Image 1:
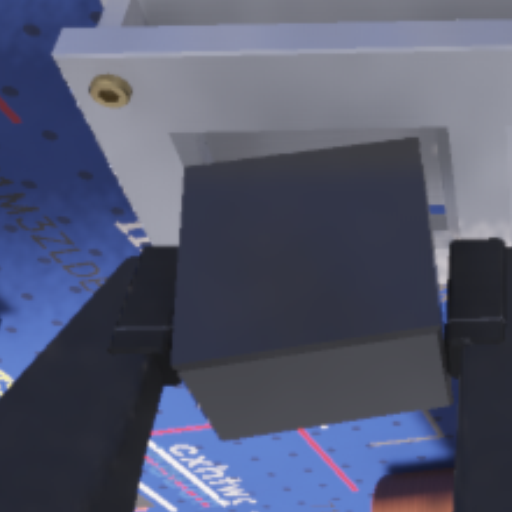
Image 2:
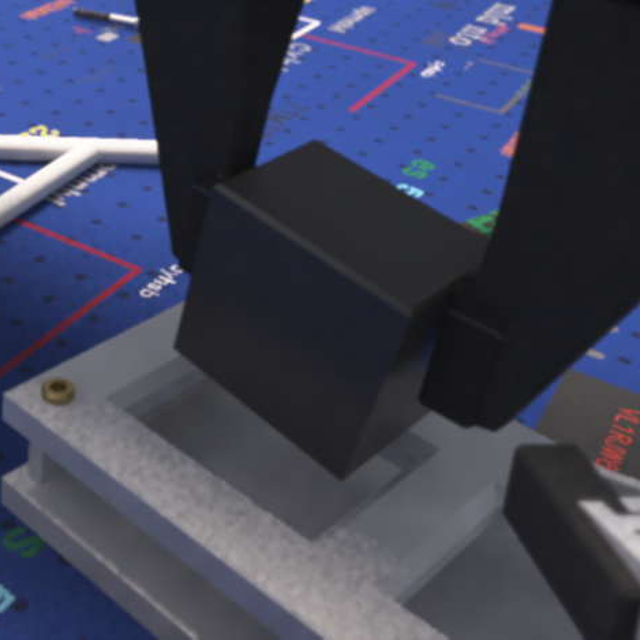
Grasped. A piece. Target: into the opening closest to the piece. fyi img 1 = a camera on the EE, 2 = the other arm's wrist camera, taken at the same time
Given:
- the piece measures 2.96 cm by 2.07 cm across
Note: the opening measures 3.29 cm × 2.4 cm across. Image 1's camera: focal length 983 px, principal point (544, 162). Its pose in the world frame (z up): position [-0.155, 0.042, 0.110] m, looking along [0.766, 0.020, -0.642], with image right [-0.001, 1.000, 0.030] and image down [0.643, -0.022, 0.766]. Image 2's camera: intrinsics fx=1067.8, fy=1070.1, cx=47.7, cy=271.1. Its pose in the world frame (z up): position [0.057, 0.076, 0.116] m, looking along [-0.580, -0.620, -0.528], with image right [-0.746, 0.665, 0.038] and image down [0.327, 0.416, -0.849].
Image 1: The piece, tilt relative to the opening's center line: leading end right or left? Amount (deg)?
Left, 8°

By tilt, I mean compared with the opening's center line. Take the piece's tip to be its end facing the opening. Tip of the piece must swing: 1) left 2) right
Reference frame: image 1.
2

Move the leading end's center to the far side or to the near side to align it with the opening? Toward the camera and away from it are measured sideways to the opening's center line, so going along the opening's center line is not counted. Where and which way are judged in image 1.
Far side
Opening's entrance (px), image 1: (326, 195)
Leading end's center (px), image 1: (317, 195)
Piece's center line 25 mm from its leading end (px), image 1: (323, 360)
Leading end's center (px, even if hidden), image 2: (298, 382)
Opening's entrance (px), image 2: (268, 422)
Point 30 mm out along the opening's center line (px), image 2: (304, 234)
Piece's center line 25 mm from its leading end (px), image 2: (349, 241)
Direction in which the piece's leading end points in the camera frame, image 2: [-0.10, 0.77, 0.63]
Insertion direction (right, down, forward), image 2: [-0.04, 0.85, 0.53]
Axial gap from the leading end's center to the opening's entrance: 4.4 mm
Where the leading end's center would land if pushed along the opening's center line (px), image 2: (293, 407)
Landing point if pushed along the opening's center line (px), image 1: (320, 170)

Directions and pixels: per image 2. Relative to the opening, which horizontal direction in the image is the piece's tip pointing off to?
Left

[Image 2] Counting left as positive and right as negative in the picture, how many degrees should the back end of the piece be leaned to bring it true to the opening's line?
6°
